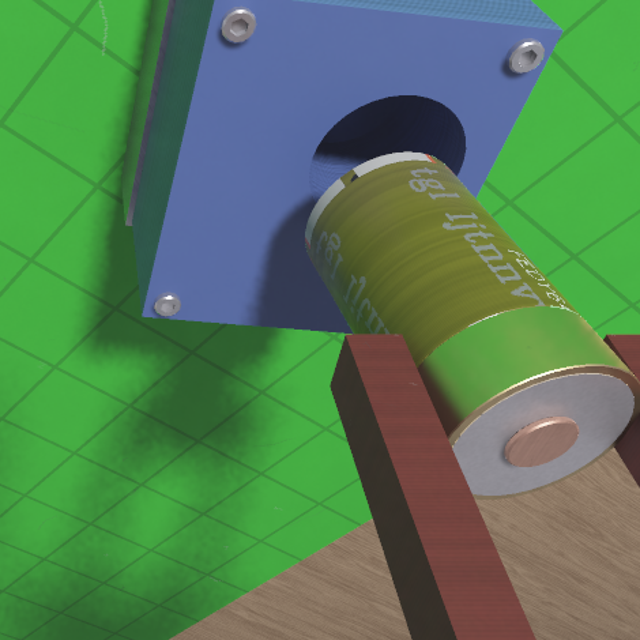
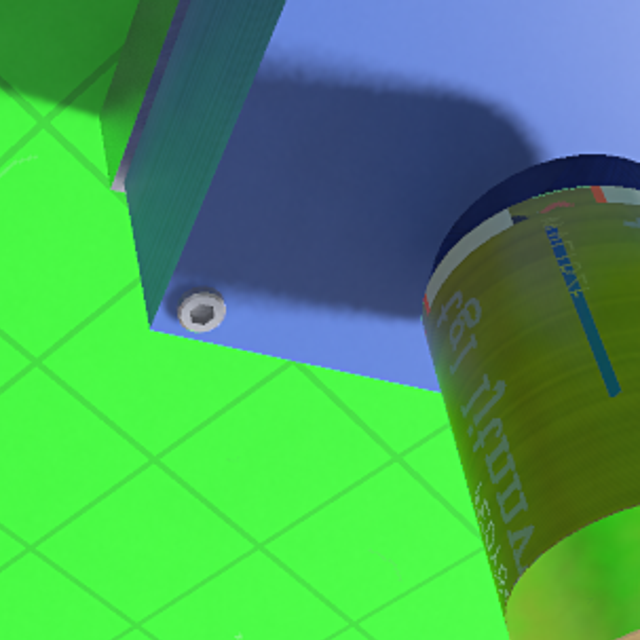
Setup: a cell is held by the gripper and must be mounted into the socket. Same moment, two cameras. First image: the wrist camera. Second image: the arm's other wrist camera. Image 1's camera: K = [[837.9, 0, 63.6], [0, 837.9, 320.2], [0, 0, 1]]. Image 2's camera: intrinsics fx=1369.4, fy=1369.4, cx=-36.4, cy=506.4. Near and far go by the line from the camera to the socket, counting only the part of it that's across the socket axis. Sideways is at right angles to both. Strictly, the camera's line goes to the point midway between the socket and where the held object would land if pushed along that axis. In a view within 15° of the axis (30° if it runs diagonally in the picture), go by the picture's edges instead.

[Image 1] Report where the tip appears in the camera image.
[379, 218]

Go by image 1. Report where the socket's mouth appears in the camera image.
[386, 165]

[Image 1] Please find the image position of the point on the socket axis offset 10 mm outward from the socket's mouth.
[399, 190]

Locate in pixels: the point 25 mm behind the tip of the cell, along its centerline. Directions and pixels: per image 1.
[434, 294]

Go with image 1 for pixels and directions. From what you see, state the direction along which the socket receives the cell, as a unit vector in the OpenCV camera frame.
[0.00, -0.67, 0.74]

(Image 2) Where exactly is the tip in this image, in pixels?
[556, 290]

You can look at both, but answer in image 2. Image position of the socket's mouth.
[555, 266]

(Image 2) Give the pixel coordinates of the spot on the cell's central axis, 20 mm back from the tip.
[598, 404]

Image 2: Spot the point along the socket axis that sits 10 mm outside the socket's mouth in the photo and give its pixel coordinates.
[580, 308]

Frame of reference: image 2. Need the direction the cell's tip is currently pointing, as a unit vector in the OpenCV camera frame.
[0.03, -0.77, 0.64]

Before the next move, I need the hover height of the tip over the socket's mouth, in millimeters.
12

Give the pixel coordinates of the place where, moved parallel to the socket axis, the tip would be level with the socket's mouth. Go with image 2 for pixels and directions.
[526, 239]

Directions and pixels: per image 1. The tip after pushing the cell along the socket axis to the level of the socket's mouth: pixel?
[364, 187]

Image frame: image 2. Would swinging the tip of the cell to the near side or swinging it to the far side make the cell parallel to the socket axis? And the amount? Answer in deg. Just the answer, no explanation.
5° to the far side

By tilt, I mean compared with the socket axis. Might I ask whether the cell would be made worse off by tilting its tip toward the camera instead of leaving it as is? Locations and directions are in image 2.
Yes

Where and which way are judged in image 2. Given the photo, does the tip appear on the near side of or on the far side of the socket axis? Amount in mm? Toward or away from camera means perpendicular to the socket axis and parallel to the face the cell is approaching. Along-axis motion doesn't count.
6 mm to the near side

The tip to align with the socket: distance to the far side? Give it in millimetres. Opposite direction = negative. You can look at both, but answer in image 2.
6

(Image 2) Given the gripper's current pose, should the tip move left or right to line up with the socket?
Right

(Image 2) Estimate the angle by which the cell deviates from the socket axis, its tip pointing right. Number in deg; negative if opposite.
6

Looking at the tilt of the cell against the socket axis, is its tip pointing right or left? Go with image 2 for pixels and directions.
Right
